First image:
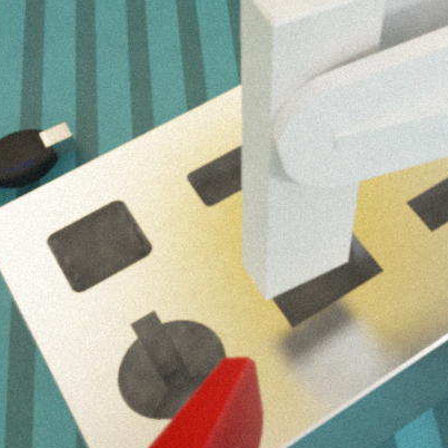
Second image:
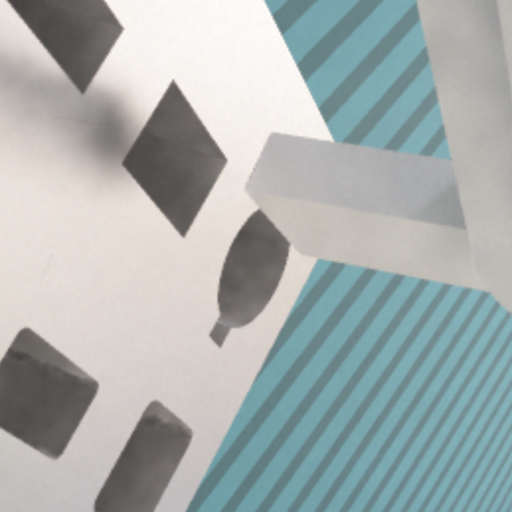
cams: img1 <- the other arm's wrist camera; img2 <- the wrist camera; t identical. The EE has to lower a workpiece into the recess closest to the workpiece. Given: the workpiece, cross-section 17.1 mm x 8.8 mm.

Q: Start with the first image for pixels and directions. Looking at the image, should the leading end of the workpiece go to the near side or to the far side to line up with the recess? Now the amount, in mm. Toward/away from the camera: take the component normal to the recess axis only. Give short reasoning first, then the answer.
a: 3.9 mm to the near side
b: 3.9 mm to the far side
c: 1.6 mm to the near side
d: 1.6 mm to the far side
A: The first image: tip at (295,264), recess at (322,276)
The second image: tip at (283,194), recess at (178,162)
Let g be the gap along the axis, d the offset away from the first image's camera, and s the offset to the right in the first image
s ≈ -4.2 mm
In the first image it looks 3.4 mm out along the axis: 0.53 g + 0.84 d + 0.02 s = 3.4
In the second image it looks 13.9 mm out along the axis: 0.86 g - 0.32 d - 0.4 s = 13.9
Solving: g = 12.8 mm, d = -3.9 mm
So: b
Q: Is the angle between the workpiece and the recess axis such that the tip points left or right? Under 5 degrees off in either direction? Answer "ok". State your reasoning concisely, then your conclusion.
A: Tip at (295,264)
50 mm back along its center line: (309,71)
If it were straight, that would be at (242,78)
The difference has a component of 65.8 px right
At about 7.02 px/mm, that's 65.8 / 7.02 = 9.4 mm
Its back end leans asin(9.4 / 50) = 11° that way, so its tip points left
So: Left
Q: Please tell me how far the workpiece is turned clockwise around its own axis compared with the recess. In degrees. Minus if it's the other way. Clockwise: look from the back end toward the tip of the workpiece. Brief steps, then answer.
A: Across its tip, its midline runs from (256,282) to (333,246)
Matched to the recess, that would run from (256,283) to (332,246)
So it's rolled about 1° clockwise
So: 1
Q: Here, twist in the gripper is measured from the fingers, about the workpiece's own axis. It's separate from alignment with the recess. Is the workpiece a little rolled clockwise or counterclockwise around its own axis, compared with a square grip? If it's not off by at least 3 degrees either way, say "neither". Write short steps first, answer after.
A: Across its tip, its midline runs from (256,282) to (333,246)
Square in the fingers, that would run from (252,274) to (337,254)
So it's rolled about 12° counterclockwise
So: Counterclockwise
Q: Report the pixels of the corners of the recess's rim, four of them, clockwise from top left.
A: (259,281), (349,228), (384,270), (292,328)
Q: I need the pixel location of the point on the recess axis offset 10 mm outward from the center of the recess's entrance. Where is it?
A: (315,248)
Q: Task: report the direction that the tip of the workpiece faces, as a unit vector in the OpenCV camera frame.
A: [-0.15, 0.64, 0.75]
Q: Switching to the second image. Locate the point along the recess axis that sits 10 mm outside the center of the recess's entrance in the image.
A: (245,185)
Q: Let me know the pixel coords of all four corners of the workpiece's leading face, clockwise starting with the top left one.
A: (268,136), (319,200), (297,249), (243,187)
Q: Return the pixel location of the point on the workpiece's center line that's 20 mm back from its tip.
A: (416,218)
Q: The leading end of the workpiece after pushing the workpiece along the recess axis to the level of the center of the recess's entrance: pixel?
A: (201,166)
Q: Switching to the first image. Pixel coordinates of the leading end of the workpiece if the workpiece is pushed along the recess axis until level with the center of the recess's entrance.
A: (305,298)
